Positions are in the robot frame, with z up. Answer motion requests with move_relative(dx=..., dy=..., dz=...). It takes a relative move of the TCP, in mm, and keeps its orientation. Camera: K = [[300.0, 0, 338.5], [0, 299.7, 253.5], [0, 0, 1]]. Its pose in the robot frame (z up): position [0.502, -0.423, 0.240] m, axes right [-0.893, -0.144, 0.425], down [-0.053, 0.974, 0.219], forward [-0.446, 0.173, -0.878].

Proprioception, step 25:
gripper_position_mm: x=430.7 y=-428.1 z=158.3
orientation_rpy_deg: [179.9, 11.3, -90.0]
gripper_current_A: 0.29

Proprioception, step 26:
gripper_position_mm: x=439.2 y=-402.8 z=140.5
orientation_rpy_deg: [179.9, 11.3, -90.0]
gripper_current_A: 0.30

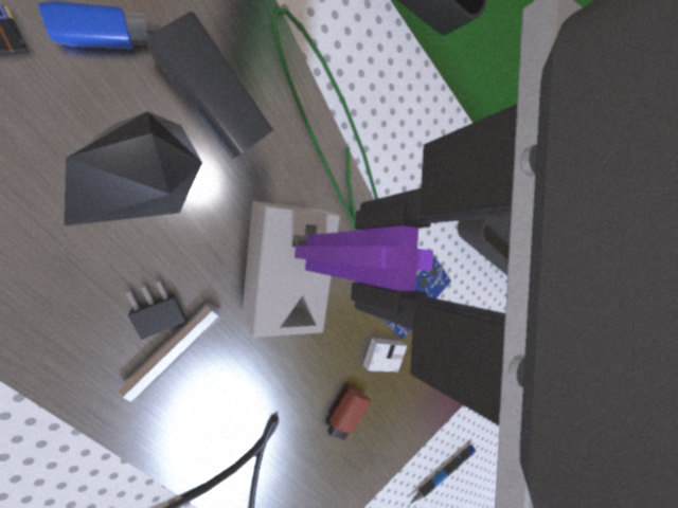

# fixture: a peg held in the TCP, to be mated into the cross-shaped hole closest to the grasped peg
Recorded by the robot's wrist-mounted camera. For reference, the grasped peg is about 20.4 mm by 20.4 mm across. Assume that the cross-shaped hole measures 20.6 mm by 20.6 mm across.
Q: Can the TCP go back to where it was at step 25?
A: move_relative(dx=-8.5, dy=-25.3, dz=17.8)
